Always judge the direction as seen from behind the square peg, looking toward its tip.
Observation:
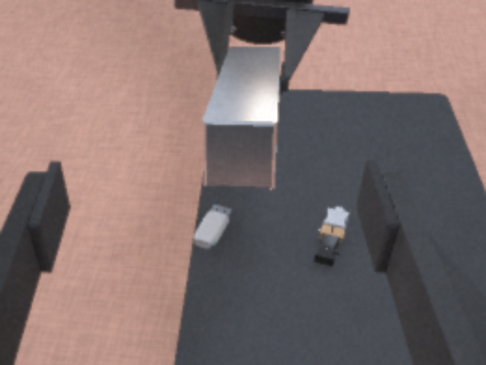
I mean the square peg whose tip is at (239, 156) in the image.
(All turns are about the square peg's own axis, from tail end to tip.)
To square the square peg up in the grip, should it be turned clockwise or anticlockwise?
Anticlockwise
